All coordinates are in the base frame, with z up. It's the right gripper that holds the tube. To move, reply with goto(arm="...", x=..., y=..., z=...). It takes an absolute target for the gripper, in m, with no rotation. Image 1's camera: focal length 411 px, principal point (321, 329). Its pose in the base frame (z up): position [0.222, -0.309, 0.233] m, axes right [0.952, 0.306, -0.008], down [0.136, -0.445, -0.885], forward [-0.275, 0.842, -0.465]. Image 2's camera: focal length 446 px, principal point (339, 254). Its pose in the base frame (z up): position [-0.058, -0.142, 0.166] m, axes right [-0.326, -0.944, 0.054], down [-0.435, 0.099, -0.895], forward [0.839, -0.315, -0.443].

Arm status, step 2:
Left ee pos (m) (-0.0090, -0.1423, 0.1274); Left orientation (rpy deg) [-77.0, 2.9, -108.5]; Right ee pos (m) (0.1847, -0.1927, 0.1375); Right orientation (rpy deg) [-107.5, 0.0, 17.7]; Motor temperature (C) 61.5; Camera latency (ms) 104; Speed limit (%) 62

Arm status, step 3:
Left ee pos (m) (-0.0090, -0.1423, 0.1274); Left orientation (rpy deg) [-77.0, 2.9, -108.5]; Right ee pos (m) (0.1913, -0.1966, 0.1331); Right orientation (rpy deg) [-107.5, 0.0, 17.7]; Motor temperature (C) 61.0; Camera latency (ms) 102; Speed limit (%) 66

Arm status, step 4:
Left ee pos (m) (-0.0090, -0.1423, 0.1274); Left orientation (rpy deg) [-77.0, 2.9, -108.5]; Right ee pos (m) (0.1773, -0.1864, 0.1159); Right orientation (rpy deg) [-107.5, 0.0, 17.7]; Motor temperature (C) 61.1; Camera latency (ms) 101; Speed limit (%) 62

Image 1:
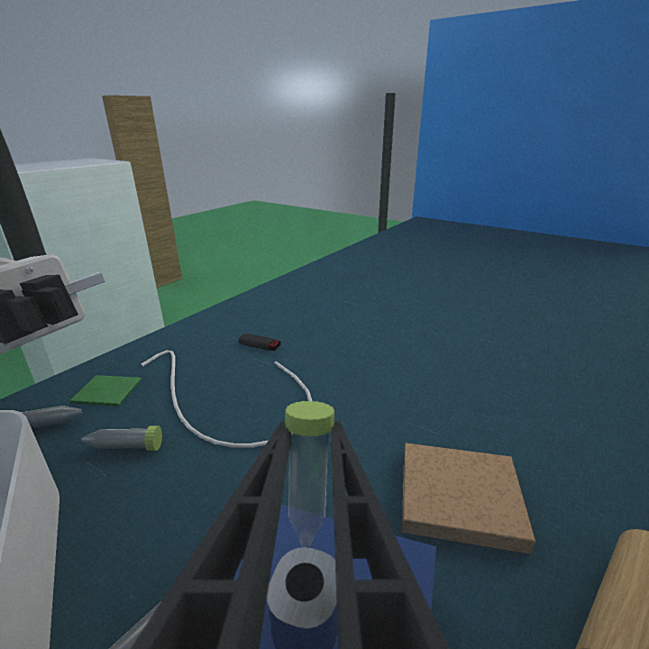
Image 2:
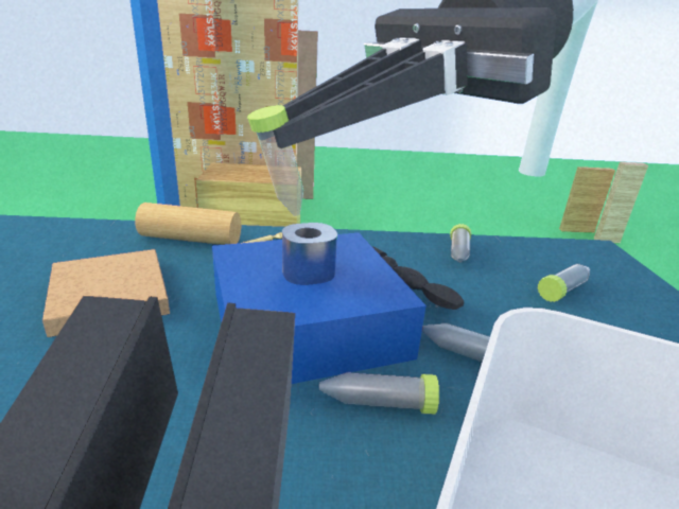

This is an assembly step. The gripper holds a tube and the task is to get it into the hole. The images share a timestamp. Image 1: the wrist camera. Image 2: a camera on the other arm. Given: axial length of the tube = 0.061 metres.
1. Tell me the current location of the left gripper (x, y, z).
(-0.0090, -0.1423, 0.1274)
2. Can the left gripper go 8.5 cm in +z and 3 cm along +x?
goto(arm="left", x=0.0210, y=-0.1423, z=0.2124)
